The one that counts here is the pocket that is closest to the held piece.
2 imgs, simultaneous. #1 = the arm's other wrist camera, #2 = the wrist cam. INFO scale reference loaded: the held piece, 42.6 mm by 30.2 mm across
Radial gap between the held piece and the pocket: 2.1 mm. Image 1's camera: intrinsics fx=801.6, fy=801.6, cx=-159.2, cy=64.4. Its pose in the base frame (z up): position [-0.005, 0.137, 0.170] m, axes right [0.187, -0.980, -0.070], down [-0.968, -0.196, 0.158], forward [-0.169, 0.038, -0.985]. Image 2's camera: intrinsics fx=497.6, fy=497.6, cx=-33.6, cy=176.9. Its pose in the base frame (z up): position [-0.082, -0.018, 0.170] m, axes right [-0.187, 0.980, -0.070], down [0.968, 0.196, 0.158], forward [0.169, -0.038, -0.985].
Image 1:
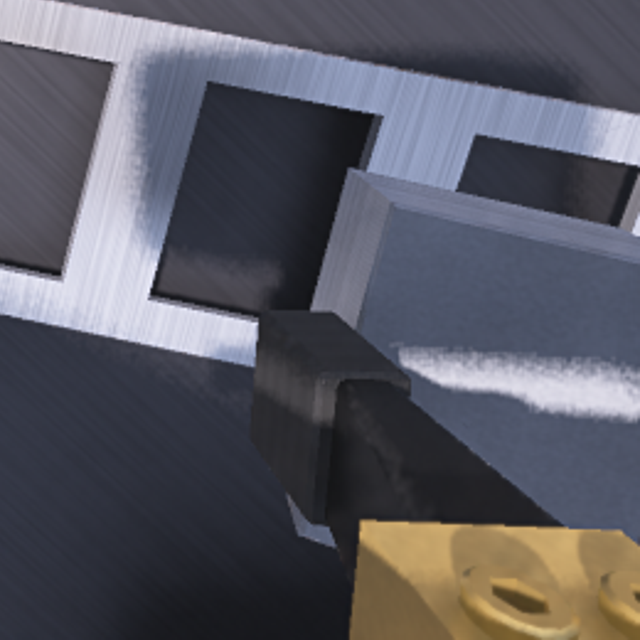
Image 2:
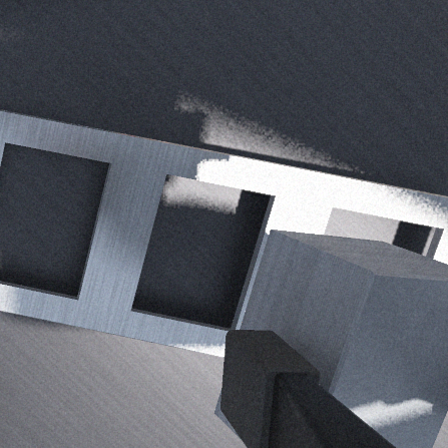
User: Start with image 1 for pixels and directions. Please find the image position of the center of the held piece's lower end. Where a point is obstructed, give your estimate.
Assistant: [432, 344]
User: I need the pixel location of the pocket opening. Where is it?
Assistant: [262, 210]
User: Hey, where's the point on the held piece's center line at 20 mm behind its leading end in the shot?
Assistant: [491, 414]
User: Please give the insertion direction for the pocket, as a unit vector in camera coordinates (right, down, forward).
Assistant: [0.07, -0.16, 0.98]
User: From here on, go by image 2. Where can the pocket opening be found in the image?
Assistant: [201, 255]
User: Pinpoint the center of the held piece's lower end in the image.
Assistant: [296, 326]
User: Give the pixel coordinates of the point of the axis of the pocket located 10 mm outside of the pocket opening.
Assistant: [214, 265]
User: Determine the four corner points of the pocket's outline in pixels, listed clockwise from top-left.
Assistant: [166, 174], [276, 195], [234, 332], [130, 311]
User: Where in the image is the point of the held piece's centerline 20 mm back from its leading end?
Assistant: [390, 383]
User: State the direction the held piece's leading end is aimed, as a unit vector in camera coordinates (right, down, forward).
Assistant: [-0.22, -0.23, 0.95]
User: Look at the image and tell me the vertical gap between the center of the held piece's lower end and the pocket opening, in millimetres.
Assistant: 52.1 mm
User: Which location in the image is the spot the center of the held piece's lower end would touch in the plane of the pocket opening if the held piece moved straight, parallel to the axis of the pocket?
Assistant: [201, 252]
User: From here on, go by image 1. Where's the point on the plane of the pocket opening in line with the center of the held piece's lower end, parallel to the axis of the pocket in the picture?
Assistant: [261, 213]
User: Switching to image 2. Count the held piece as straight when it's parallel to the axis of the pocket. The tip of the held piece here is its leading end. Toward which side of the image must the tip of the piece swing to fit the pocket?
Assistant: Right
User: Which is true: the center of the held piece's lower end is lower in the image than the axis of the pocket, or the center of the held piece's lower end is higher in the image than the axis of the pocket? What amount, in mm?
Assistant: higher, 0.7 mm
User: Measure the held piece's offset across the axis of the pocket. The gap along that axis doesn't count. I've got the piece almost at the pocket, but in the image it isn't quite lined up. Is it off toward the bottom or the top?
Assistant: top
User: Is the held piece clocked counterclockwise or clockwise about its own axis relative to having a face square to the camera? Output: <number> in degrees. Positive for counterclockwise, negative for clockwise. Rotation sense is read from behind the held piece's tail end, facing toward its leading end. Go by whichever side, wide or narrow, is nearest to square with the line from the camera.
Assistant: 22
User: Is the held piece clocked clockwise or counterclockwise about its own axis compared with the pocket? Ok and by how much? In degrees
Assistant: counterclockwise, 1 degree
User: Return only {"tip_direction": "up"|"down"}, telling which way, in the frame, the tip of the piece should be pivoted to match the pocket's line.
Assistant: {"tip_direction": "down"}
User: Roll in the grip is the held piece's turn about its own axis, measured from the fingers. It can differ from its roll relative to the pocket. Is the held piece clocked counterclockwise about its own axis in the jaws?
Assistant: no
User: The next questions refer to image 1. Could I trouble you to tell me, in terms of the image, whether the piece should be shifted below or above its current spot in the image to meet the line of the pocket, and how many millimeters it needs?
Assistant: Above, 0.7 mm
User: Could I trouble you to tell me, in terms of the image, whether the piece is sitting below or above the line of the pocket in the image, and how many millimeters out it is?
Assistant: Below, 0.7 mm
